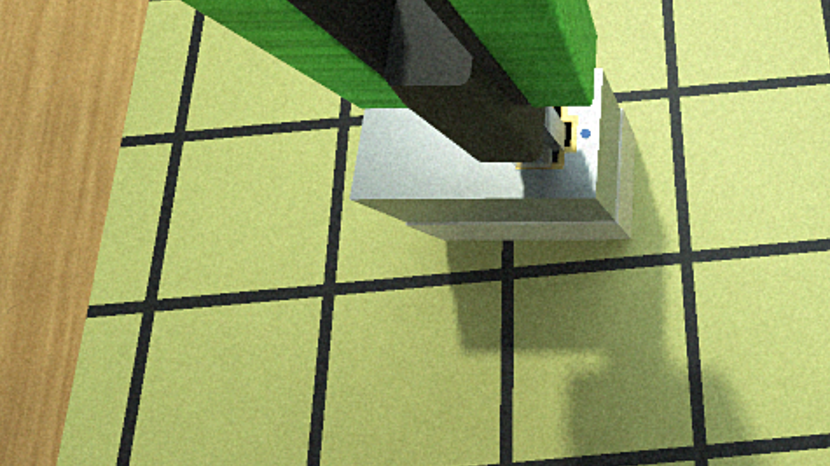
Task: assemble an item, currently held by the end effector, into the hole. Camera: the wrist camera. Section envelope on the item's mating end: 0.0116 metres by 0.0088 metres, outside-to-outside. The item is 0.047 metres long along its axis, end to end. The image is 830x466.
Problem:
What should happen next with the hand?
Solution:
Shift the item 0.7 mm to the right and 1.3 mm toward the top of the picture. Then push it straight in.
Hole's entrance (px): (542, 134)
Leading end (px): (536, 138)
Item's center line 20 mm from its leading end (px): (503, 101)
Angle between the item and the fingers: 1 deg
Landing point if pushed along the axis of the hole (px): (538, 140)
